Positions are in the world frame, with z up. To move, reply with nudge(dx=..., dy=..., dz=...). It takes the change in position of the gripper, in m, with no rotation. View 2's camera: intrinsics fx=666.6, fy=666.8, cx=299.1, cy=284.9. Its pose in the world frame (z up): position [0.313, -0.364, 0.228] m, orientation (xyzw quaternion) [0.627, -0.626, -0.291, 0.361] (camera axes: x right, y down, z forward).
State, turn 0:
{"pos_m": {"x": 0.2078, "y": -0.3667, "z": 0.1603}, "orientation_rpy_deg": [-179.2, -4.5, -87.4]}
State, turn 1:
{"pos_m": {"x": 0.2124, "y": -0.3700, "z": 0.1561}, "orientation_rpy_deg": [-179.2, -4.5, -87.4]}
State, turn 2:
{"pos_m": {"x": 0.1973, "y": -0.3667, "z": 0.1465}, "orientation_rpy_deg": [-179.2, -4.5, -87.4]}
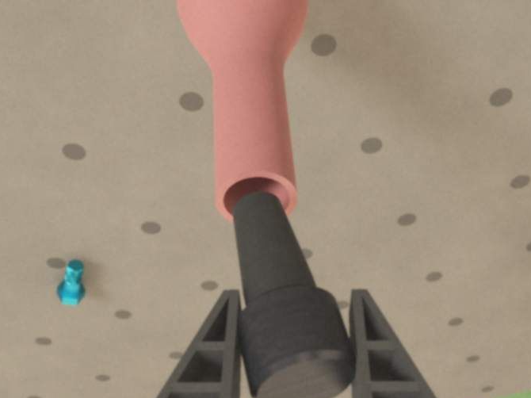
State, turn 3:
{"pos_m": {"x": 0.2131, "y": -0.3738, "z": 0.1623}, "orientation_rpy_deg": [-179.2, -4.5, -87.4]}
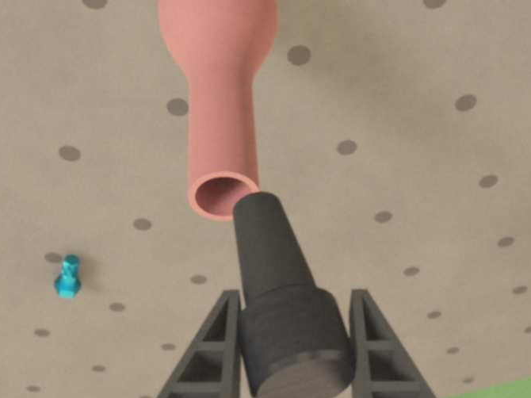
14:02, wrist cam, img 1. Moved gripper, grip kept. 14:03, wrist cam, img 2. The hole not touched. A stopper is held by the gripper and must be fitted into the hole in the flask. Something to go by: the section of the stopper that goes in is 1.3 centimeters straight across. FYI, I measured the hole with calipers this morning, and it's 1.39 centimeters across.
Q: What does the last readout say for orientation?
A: [-179.2, -4.5, -87.4]
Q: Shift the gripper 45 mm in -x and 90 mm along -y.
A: nudge(dx=-0.0450, dy=-0.0900, dz=0.0000)
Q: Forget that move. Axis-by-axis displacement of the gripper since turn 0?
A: {"x": 0.0053, "y": -0.0071, "z": 0.0020}
